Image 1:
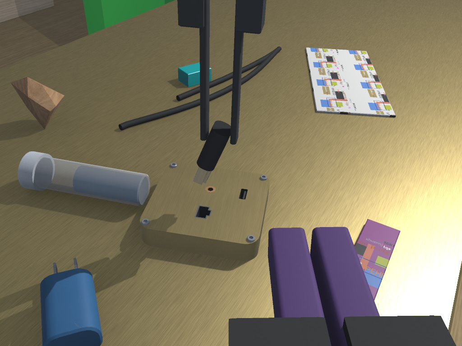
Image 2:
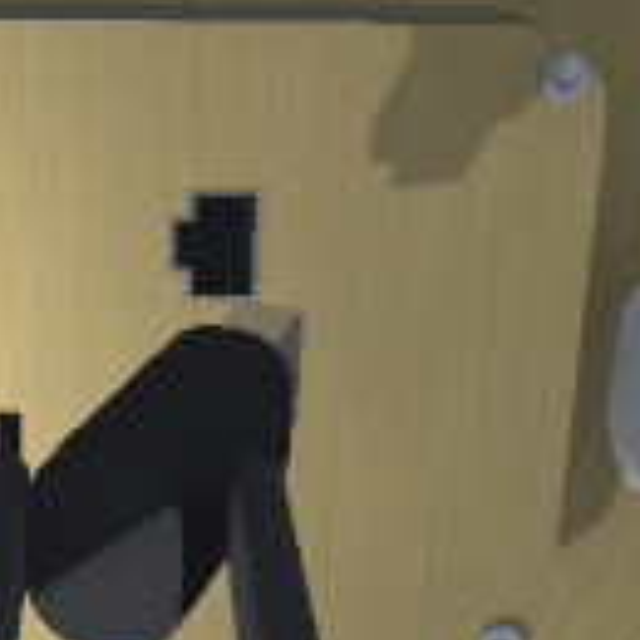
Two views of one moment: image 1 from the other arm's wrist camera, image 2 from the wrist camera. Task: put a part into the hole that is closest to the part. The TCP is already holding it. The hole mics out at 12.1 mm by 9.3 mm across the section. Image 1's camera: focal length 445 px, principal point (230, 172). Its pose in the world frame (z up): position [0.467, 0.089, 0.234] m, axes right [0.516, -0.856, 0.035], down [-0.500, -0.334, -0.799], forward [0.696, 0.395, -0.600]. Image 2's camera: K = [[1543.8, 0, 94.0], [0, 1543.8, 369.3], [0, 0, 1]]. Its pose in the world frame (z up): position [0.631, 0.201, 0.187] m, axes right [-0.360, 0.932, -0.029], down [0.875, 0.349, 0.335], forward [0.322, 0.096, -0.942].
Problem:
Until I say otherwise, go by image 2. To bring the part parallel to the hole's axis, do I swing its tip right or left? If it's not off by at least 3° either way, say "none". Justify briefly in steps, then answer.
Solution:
Tip at (269, 359)
30 mm back along its center line: (172, 473)
If it were straight, that would be at (297, 479)
The difference has a component of 121.9 px left
At about 12.08 px/mm, that's 121.9 / 12.08 = 10.1 mm
Its back end leans asin(10.1 / 30) = 20° that way, so its tip points right
Final answer: Left
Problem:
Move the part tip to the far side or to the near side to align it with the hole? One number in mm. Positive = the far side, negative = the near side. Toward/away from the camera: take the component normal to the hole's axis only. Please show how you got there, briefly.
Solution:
Image 2: tip at (269, 359), hole at (223, 245)
Image 1: tip at (199, 178), hole at (202, 212)
Let g be the gap along the axis, d the offset away from image 2's camera, and s the offset to the right in image 2
s ≈ 2.2 mm
In image 2 it looks 12.1 mm out along the axis: 0.26 g + 0.96 d - 0.02 s = 12.1
In image 1 it looks 23.9 mm out along the axis: 0.74 g + 0.67 d = 23.9
Solving: g = 27.6 mm, d = 5.2 mm
Final answer: -5.2
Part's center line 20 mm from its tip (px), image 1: (208, 157)
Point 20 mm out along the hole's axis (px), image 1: (202, 191)
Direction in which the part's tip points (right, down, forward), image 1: [-0.37, 0.71, 0.59]
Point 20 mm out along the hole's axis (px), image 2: (233, 295)
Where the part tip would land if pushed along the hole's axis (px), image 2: (251, 282)
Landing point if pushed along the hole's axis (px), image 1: (199, 207)
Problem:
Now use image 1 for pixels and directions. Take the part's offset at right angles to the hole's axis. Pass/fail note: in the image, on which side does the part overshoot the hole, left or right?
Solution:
Left
